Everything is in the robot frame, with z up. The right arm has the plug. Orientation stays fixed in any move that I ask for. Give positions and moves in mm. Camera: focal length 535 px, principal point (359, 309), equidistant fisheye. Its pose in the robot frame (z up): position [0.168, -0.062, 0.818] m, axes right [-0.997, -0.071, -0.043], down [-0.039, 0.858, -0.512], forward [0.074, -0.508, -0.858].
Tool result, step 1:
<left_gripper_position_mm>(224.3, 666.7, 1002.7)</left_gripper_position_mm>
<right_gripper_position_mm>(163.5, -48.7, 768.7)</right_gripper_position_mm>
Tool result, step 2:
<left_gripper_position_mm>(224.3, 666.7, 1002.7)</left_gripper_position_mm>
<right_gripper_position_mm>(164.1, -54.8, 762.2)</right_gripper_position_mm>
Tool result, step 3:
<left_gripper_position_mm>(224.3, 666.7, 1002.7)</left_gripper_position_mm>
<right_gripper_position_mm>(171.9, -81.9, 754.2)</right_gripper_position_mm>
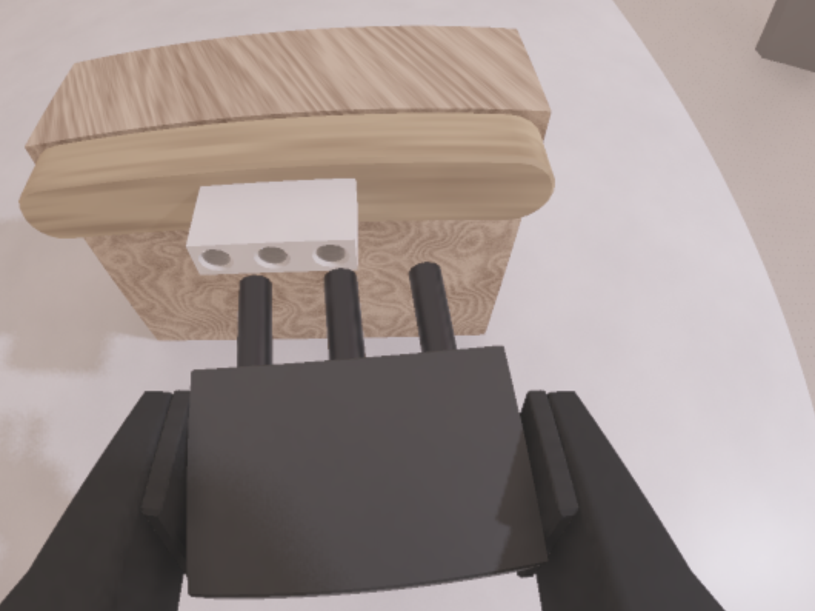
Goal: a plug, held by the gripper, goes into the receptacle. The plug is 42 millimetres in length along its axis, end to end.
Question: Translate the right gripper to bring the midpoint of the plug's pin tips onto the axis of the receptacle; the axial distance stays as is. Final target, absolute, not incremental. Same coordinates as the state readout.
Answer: (188.0, -80.8, 730.1)
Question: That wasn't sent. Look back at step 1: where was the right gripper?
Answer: (163.5, -48.7, 768.7)
